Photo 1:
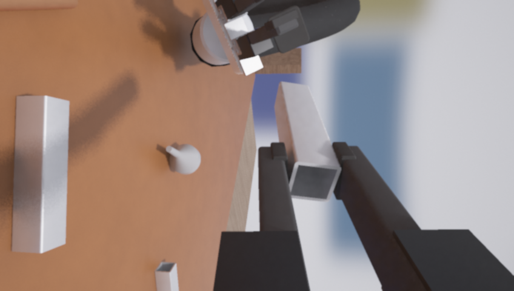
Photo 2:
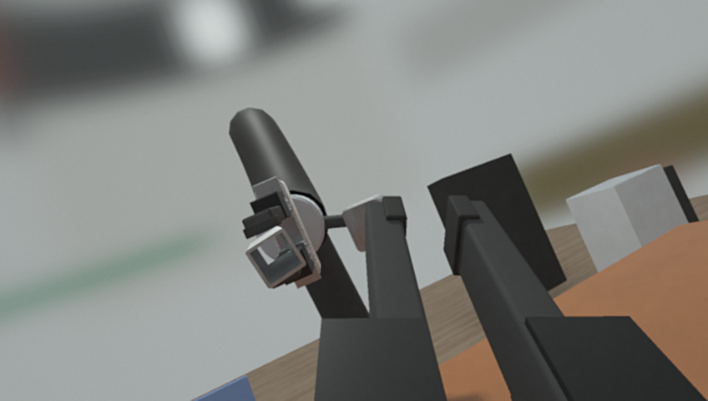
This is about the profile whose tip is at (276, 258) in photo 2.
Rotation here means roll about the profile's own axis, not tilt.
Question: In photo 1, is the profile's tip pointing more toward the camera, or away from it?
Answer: away
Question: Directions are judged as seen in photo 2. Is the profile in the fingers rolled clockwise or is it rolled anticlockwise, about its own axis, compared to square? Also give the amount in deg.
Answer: 9 degrees anticlockwise
